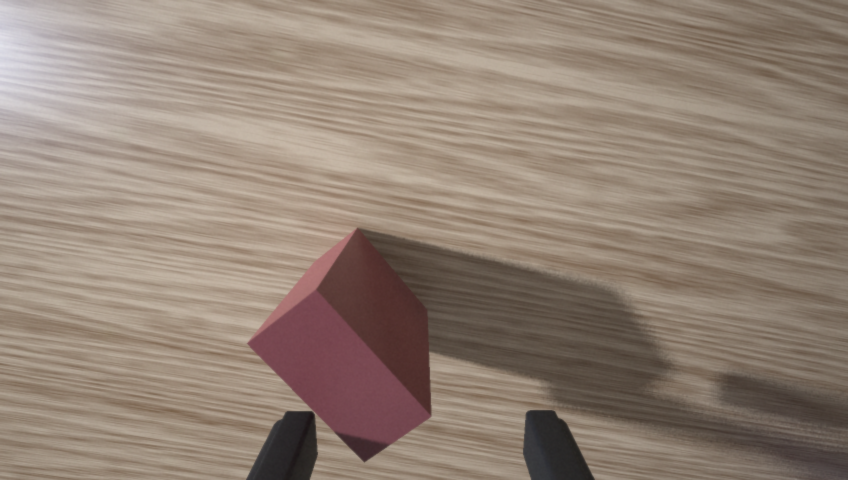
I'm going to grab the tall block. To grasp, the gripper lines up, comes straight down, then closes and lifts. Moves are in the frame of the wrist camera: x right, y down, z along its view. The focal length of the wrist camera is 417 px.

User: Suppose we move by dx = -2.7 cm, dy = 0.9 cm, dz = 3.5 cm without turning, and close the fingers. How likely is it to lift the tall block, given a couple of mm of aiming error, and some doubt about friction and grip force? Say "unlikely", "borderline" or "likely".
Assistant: unlikely

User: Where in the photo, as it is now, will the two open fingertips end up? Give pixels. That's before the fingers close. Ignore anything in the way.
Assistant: (274, 416) and (440, 416)

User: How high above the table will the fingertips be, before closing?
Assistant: 4.3 cm
